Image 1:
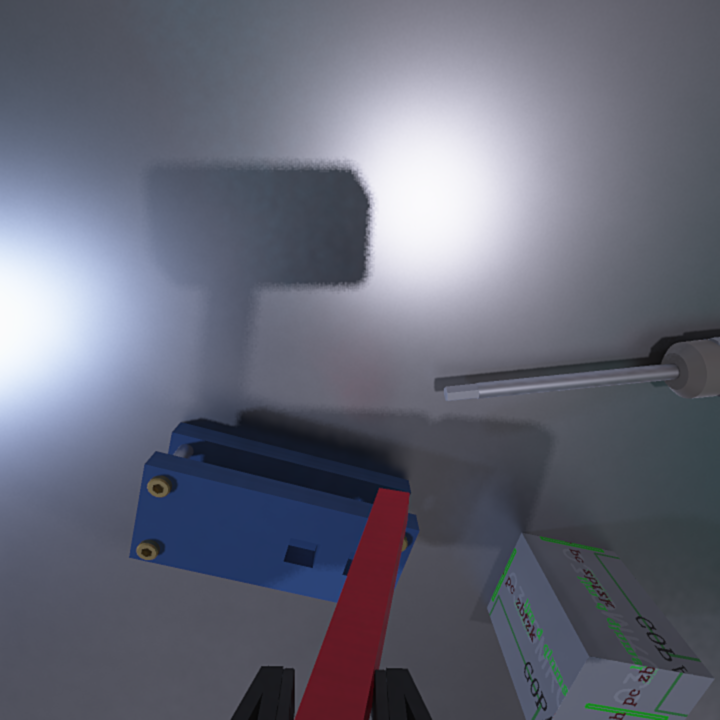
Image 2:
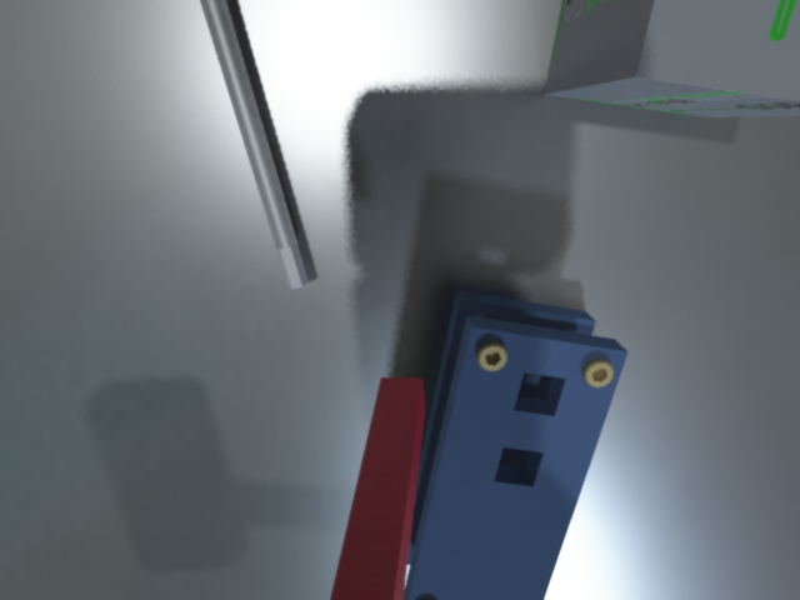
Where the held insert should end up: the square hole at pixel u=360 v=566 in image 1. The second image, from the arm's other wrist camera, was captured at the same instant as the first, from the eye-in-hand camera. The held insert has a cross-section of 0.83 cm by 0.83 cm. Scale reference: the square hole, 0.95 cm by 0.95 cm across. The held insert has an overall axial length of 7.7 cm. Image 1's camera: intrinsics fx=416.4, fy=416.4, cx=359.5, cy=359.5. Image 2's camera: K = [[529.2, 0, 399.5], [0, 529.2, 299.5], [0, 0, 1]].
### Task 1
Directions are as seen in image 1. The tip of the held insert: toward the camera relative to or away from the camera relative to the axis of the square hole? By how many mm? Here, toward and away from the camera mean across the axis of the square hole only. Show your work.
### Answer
Image 1: tip at (393,503), square hole at (360,566)
Image 2: tip at (403,391), square hole at (539,394)
Let g be the gap along the axis, d the offset away from image 1's camera, and s the offset to the right in image 1
s ≈ 10.9 mm
In image 1 it looks -15.2 mm out along the axis: 0.71 g + 0.71 d - 0.04 s = -15.2
In image 2 it looks -23.6 mm across the axis (right is positive): 0.95 d + 0.32 s = -23.6
Solving: g = 7.7 mm, d = -28.5 mm
Answer: 28.5 mm toward
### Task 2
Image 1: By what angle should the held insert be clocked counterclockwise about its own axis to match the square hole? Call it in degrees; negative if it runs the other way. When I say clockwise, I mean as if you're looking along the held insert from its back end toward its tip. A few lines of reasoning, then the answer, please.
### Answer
Across its tip, its midline runs from (380,501) to (406,505)
Matched to the square hole, that would run from (381,498) to (406,508)
So it's rolled about 14° counterclockwise
Answer: -14
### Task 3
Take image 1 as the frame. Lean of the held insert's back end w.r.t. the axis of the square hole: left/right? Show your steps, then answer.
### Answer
Tip at (393,503)
50 mm back along its center line: (352,655)
If it were straight, that would be at (422,703)
The difference has a component of 66.6 px left
At about 6.26 px/mm, that's 66.6 / 6.26 = 10.6 mm
Its back end leans asin(10.6 / 50) = 12° that way, so its tip points right
Answer: Left
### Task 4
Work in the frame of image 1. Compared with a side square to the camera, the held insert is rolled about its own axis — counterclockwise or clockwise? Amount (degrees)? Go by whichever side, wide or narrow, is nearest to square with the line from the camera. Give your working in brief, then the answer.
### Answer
Across its tip, its midline runs from (380,501) to (406,505)
Square to the camera, that would run from (380,499) to (406,508)
So it's rolled about 10° counterclockwise
Answer: 10° counterclockwise
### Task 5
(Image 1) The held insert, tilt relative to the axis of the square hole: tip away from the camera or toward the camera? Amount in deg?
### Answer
11° away
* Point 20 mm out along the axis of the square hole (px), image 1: (362,625)
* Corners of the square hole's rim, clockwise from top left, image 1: (350,551), (379,558), (370,581), (342,574)
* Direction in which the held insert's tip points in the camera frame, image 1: [0.21, -0.15, 0.97]
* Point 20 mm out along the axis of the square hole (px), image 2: (568,447)
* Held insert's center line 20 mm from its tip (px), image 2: (390,471)
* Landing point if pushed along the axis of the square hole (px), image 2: (402,374)
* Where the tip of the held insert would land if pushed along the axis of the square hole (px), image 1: (391,486)
